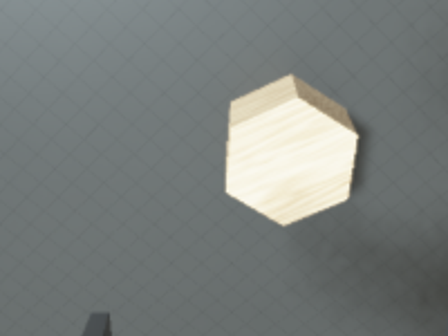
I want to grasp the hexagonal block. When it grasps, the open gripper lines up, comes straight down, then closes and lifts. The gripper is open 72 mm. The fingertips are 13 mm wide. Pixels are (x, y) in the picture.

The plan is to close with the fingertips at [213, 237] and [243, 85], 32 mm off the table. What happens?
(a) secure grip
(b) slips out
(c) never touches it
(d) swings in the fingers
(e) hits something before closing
c
